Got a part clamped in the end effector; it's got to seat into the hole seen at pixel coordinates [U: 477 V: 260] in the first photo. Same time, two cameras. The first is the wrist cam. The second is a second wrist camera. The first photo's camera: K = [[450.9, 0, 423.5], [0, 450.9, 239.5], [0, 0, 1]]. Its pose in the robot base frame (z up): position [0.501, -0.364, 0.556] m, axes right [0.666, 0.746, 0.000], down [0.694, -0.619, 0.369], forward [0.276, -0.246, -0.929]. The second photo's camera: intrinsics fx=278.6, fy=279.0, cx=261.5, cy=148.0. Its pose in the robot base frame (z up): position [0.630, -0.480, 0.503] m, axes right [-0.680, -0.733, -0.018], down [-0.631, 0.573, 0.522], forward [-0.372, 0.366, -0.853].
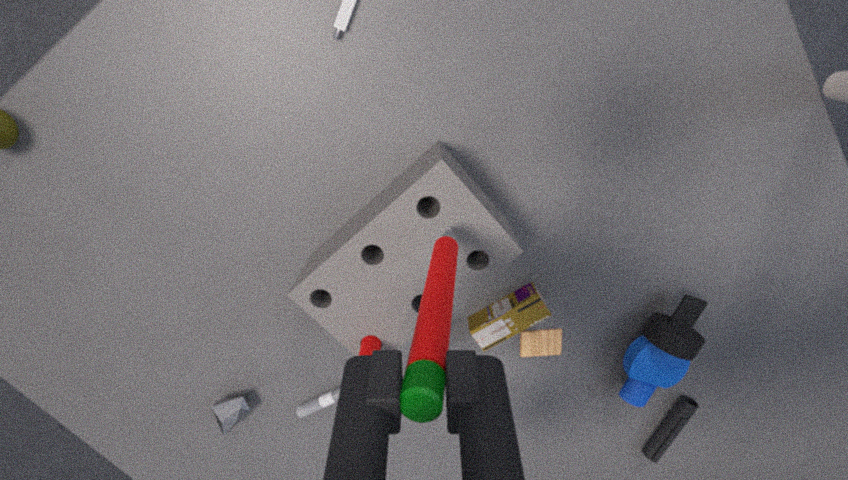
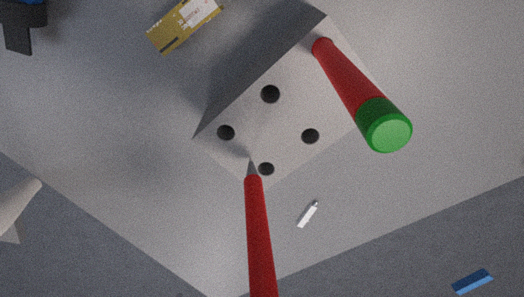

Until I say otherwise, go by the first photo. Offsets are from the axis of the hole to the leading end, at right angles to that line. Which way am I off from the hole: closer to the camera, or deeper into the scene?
Closer to the camera.

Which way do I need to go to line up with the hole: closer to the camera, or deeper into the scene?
Deeper into the scene.

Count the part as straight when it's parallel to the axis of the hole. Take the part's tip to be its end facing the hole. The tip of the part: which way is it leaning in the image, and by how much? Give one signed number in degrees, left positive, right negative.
-6°

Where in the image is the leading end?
(449, 227)

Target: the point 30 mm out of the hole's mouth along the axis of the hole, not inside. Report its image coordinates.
(485, 289)

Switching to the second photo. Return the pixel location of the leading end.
(250, 157)

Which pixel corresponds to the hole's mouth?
(225, 133)

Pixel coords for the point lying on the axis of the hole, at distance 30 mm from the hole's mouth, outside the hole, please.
(218, 160)

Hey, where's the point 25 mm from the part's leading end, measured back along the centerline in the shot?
(252, 181)

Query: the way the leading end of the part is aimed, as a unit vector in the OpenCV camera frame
[-0.09, -0.52, 0.85]

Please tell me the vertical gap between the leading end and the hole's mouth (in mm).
0.8

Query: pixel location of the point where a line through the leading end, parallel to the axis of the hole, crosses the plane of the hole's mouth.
(250, 157)

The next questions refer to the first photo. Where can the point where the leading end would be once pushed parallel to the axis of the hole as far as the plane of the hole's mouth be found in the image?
(449, 227)
